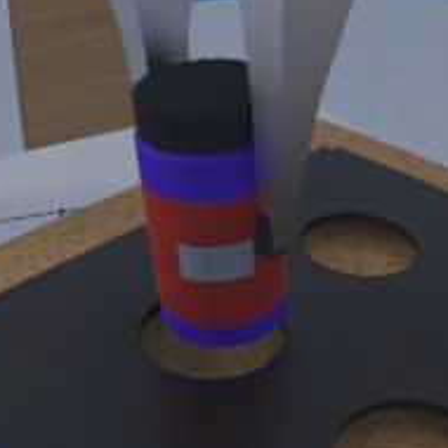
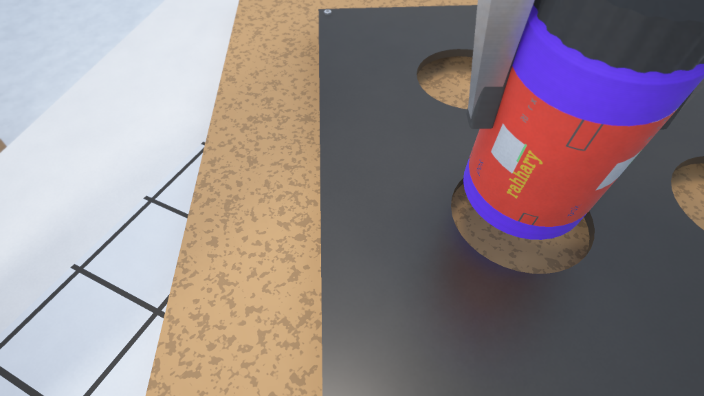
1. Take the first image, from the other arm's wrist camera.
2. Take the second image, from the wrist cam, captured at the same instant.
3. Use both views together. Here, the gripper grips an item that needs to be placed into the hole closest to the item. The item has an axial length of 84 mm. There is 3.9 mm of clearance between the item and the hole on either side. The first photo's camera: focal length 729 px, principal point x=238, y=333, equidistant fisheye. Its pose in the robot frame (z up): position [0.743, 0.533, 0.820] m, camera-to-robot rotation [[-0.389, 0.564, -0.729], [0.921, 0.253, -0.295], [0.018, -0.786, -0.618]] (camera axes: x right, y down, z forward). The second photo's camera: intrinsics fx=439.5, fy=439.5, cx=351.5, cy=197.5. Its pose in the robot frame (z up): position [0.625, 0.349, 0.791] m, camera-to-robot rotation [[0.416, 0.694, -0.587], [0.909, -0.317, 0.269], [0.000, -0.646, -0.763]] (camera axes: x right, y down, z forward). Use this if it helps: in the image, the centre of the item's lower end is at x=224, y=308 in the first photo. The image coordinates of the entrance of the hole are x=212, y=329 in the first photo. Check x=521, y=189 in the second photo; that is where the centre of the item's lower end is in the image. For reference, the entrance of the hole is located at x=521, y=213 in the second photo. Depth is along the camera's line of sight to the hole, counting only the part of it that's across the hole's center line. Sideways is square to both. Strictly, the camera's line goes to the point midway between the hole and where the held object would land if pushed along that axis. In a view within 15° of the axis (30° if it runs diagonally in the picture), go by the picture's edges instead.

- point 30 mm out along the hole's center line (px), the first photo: x=212, y=256
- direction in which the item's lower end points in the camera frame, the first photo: [0.06, 0.73, 0.68]
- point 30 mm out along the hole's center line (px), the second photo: x=548, y=155
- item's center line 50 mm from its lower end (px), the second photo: x=582, y=86
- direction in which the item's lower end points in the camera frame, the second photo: [-0.01, 0.55, 0.83]
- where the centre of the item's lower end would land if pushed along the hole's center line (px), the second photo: x=517, y=200
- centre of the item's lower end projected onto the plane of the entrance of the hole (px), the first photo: x=224, y=322
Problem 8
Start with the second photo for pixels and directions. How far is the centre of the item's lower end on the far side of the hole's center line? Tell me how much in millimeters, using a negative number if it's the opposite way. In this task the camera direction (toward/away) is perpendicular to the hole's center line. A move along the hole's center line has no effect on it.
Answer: 5
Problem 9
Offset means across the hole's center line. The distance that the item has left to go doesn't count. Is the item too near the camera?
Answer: No
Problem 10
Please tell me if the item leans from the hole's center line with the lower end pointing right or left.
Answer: left
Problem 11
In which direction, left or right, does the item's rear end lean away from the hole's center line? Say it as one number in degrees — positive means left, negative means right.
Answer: -4
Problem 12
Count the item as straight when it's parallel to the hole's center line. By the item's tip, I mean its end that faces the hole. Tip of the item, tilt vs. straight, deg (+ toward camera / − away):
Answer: -5°
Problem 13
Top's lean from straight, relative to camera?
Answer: 5° toward the camera.
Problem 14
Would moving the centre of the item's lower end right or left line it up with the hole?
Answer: right
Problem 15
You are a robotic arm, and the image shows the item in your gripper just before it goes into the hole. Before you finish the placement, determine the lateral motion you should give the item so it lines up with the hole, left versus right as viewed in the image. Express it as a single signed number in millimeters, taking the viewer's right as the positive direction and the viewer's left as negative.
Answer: +3 mm
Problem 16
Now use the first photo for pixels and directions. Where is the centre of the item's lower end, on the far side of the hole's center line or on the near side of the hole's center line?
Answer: far side
